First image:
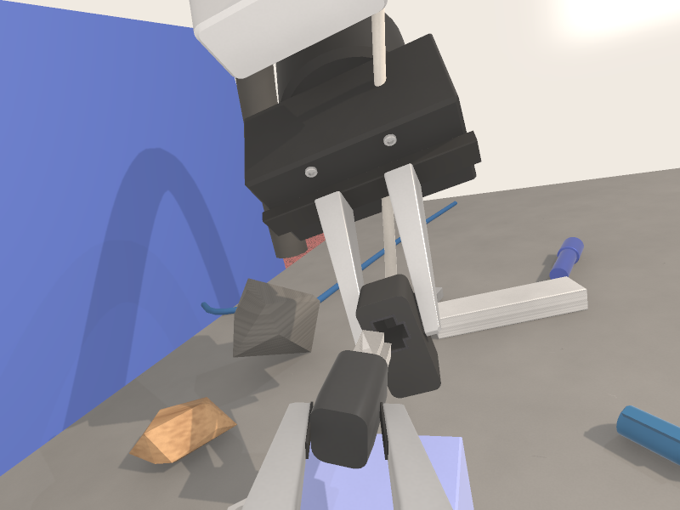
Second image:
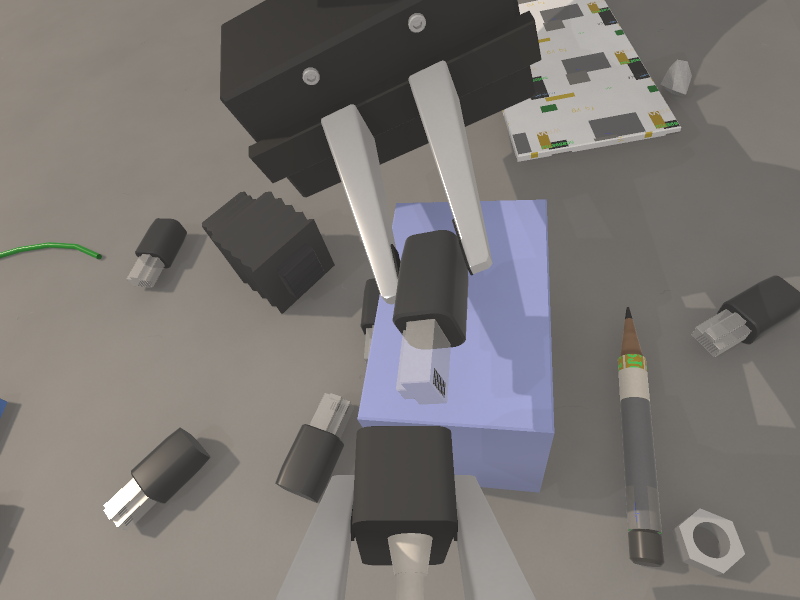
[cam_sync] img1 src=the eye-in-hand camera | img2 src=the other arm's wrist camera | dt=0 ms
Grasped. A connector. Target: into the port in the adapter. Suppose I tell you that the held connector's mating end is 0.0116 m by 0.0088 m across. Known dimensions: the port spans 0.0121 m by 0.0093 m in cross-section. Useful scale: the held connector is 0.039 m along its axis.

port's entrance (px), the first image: (389, 335)
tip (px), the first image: (373, 347)
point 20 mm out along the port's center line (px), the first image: (386, 373)
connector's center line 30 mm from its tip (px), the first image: (348, 413)
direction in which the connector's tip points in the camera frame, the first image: [0.27, -0.34, 0.90]
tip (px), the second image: (423, 393)
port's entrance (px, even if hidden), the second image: (408, 451)
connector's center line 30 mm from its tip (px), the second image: (434, 279)
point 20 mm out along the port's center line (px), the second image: (407, 366)
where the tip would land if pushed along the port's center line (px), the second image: (425, 444)
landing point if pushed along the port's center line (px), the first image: (375, 328)
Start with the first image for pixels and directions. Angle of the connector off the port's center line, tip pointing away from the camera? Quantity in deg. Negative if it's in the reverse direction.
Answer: 1
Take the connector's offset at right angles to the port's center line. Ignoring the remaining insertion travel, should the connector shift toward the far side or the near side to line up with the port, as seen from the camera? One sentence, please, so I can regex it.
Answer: It should shift toward the far side.
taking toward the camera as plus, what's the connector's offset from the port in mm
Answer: +2.0 mm
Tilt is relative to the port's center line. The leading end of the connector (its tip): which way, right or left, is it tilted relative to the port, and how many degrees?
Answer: Right, 8°
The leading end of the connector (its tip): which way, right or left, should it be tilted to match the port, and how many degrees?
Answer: Left, 8°
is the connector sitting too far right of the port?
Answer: no
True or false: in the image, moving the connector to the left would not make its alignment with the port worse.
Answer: False
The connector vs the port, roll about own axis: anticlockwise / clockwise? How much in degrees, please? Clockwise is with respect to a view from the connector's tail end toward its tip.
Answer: clockwise, 22°
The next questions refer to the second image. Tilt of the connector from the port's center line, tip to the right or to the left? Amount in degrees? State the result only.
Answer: left, 7°
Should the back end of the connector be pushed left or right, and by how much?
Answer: Left, 7°
